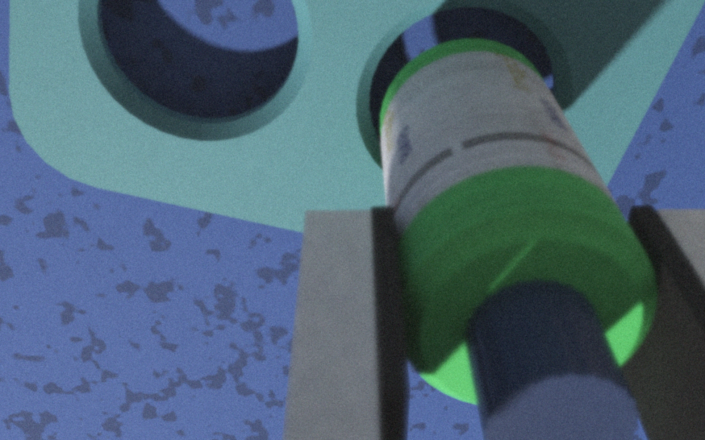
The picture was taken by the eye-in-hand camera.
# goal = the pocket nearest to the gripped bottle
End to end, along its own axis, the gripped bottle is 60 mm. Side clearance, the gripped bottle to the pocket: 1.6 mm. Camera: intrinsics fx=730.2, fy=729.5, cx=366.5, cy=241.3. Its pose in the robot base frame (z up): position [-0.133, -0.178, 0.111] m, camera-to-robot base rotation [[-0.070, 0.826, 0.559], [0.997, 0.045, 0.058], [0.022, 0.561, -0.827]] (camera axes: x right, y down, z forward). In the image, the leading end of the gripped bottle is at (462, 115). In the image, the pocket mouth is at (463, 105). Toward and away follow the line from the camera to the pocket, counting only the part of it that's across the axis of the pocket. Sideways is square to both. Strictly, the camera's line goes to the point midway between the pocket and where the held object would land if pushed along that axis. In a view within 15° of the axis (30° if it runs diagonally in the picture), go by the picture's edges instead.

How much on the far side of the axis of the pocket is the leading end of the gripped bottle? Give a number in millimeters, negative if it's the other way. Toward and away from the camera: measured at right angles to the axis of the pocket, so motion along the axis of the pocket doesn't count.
+1.4
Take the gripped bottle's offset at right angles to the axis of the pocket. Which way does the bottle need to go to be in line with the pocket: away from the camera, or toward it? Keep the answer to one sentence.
It needs to go toward the camera.
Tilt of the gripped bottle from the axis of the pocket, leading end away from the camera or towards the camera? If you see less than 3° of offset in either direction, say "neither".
neither
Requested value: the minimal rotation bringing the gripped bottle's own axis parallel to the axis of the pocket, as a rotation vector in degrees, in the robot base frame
[0, 0, 0]
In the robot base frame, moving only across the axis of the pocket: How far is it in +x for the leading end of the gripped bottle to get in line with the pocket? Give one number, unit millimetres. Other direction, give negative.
-1.5
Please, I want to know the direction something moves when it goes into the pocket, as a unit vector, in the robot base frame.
[0.00, 0.00, -1.00]
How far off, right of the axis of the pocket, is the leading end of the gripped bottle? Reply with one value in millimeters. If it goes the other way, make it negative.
-0.6
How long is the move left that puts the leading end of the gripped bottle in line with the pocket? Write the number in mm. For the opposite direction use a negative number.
-0.6
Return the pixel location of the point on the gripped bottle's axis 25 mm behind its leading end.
(489, 202)
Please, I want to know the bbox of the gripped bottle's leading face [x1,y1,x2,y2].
[393, 48, 532, 176]
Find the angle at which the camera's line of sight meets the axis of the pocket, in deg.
25
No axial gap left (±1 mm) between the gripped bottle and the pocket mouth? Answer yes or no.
Yes
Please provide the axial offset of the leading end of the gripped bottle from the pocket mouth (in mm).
0.2
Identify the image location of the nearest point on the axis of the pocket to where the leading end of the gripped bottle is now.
(464, 106)
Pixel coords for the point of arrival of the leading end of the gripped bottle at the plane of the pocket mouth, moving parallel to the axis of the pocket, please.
(462, 115)
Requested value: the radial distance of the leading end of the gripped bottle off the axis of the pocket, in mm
1.5
